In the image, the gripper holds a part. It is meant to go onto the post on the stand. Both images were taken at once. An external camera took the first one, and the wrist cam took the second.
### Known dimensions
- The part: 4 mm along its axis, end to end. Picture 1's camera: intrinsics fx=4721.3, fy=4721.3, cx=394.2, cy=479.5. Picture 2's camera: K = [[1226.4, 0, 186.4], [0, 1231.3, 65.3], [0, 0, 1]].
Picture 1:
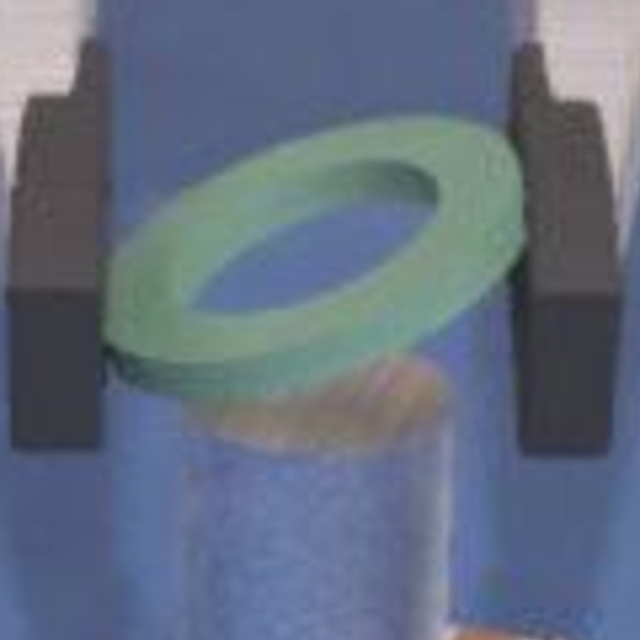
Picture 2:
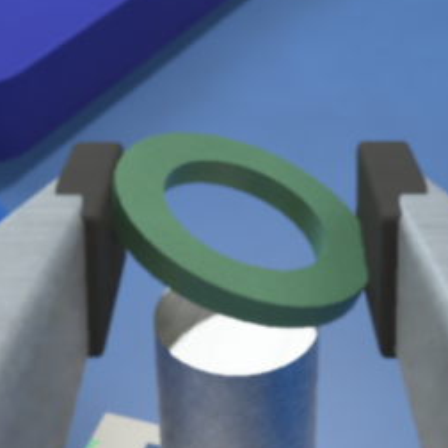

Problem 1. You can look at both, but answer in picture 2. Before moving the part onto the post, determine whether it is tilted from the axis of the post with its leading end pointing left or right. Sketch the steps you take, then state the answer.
Leading end at [235, 235]
10 mm back along its center line: [260, 179]
If it were straight, that would be at [234, 177]
The difference has a component of 25.4 px right
At about 7.18 px/mm, that's 25.4 / 7.18 = 3.5 mm
Its back end leans asin(3.5 / 10) = 20° that way, so its leading end points left
Final answer: left
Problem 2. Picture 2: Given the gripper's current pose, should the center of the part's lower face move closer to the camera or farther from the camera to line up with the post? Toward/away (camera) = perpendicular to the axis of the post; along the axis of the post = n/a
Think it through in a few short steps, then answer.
Picture 2: leading end at [235, 235], post at [236, 315]
Picture 1: leading end at [320, 278], post at [316, 393]
Let g be the gap along the axis, d the offset away from picture 2's camera, and s the offset to the right in picture 2
s ≈ 0.0 mm
In picture 2 it looks 11.2 mm out along the axis: 0.76 g + 0.65 d = 11.2
In picture 1 it looks 9.9 mm out along the axis: 0.9 g - 0.44 d - 0.01 s = 9.9
Solving: g = 12.4 mm, d = 2.8 mm
Final answer: closer
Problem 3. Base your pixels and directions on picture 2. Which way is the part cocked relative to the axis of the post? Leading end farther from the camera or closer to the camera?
closer
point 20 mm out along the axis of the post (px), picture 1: [320, 183]
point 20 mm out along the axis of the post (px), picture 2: [235, 202]
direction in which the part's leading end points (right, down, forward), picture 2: [-0.33, 0.84, 0.43]
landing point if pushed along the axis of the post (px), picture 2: [236, 303]
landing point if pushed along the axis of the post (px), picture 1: [317, 406]
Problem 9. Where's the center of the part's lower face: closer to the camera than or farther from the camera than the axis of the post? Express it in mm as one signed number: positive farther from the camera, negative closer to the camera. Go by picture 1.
-2.7
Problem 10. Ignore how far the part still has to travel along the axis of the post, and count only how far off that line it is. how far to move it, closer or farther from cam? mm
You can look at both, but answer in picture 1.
farther, 2.7 mm
